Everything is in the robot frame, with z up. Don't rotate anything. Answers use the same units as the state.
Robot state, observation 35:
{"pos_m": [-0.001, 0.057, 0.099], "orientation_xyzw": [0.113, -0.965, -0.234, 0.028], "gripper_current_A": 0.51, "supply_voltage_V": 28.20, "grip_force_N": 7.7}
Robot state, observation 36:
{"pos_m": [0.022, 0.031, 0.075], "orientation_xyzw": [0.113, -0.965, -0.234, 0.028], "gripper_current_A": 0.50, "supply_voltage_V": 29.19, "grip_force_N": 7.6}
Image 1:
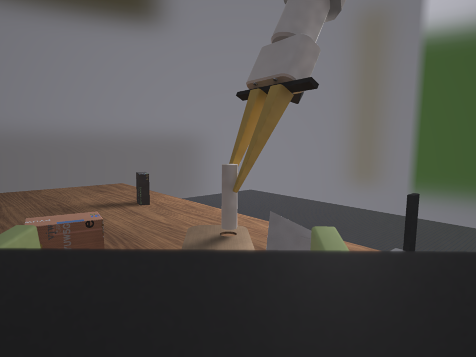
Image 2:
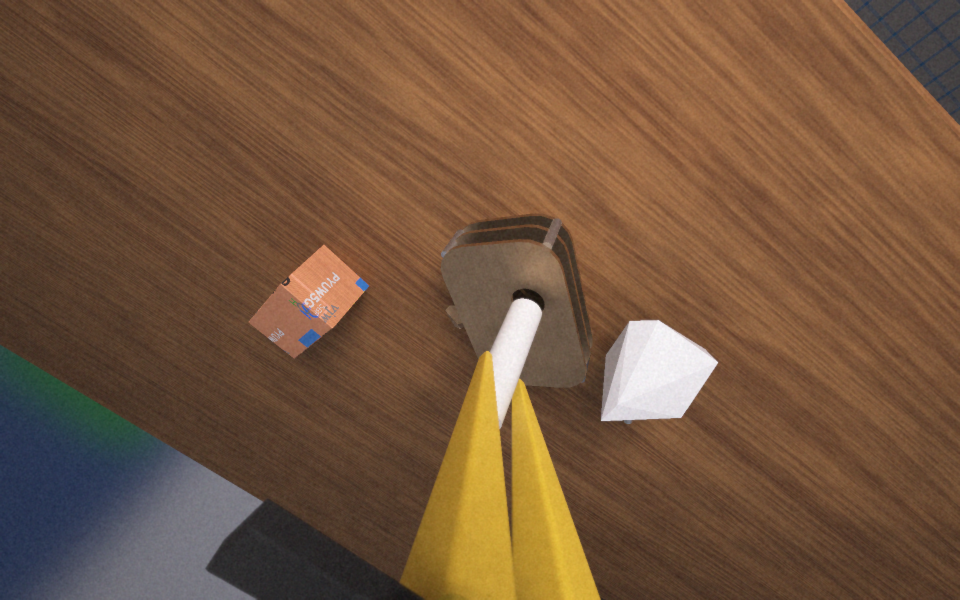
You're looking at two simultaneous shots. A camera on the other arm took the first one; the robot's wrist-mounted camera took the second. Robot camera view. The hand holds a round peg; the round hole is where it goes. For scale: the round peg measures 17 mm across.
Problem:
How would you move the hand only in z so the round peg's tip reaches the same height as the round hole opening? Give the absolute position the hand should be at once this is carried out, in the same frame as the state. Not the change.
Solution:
[0.022, 0.031, 0.068]

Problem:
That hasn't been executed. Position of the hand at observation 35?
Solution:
[-0.001, 0.057, 0.099]
